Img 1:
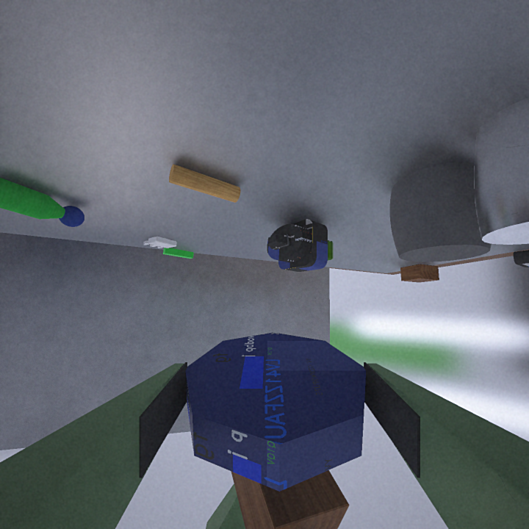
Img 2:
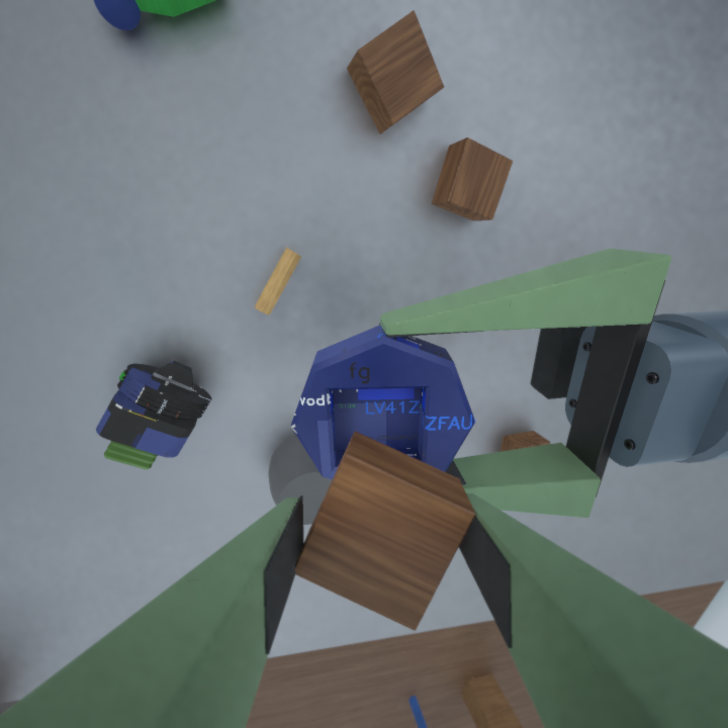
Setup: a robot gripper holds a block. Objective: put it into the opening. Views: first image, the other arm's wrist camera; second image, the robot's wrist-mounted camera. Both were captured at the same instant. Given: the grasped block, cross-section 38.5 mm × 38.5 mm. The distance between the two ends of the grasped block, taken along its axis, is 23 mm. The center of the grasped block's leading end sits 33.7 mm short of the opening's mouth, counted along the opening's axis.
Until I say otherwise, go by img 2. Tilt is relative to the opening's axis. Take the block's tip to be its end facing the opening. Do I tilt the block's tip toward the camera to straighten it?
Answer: Yes.
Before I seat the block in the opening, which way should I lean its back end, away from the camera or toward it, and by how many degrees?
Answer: Away from the camera, by 19 degrees.
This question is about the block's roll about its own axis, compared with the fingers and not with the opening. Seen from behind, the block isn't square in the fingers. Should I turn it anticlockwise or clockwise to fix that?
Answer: anticlockwise
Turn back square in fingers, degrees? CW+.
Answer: -25°
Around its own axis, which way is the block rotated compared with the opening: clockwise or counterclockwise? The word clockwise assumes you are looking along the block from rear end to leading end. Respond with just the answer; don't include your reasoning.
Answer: clockwise
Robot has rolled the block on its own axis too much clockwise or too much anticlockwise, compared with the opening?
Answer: clockwise
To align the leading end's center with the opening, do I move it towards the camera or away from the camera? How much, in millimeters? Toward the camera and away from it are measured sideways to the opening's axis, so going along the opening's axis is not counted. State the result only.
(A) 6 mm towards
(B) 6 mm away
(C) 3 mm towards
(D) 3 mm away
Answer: A
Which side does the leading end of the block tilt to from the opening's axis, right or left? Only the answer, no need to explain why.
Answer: right
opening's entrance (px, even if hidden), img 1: (280, 401)
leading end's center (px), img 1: (293, 467)
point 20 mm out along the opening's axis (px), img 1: (280, 440)
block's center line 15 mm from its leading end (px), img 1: (282, 491)
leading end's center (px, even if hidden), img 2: (383, 503)
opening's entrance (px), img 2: (378, 431)
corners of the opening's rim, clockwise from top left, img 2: (329, 391), (426, 389), (422, 467), (334, 469)
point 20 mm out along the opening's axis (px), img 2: (380, 462)
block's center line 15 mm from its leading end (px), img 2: (382, 528)
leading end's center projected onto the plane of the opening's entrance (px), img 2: (379, 443)
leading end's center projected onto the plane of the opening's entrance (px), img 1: (294, 401)
